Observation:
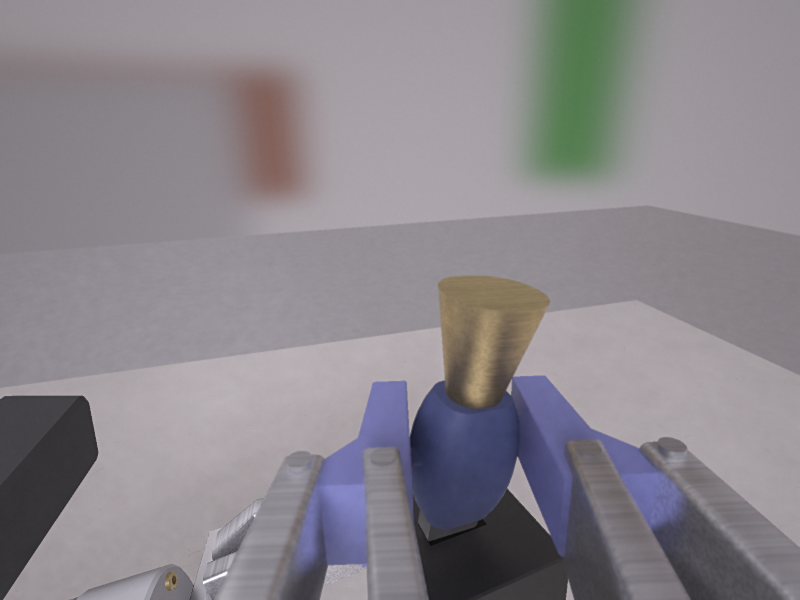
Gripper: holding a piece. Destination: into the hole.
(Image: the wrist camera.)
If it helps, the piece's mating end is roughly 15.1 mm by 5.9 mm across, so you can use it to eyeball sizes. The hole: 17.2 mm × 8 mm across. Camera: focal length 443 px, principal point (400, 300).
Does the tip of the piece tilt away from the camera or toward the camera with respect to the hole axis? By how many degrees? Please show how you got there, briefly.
If it were straight, the piece would be seen about 45° from end-on
It's seen about 44° from end-on
Its tail end leans 45 - 44 = 1° toward the camera, so its tip points away from the camera
Final answer: away, 1°

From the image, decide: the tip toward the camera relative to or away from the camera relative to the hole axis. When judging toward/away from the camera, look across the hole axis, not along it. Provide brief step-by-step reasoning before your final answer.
Tip at (447, 525), hole at (452, 524)
Gap along the axis ≈ 1.3 mm
Pushed straight in, it lands at (447, 529)
Its miss has a component of 5.3 px toward the camera
Scale that way ≈ 2.91 px/mm
Offset = 5.3 / 2.91 = 1.8 mm
Final answer: toward

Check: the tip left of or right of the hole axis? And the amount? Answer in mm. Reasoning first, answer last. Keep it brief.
Tip at (447, 525), hole at (452, 524)
Gap along the axis ≈ 1.3 mm
Pushed straight in, it lands at (447, 529)
Its miss has a component of 5.1 px left
Scale that way ≈ 3.69 px/mm
Offset = 5.1 / 3.69 = 1.4 mm
Final answer: left, 1.4 mm

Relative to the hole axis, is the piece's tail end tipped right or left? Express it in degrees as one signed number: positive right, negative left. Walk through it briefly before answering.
Tip at (447, 525)
50 mm back along its center line: (479, 363)
If it were straight, that would be at (446, 357)
The difference has a component of 32.6 px right
At about 4.33 px/mm, that's 32.6 / 4.33 = 7.5 mm
Its tail end leans asin(7.5 / 50) = 9° that way, so its tip points left
Final answer: 9

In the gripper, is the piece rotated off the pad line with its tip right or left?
left

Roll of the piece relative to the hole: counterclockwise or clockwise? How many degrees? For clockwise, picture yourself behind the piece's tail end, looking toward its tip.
counterclockwise, 2°

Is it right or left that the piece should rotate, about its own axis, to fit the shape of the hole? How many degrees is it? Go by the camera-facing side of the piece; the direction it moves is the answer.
left, 2°

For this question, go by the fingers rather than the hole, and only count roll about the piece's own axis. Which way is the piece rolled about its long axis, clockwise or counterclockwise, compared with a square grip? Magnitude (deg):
counterclockwise, 23°

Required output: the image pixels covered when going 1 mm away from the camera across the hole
2.9

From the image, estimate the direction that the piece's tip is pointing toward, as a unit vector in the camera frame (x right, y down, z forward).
[-0.11, 0.93, 0.35]
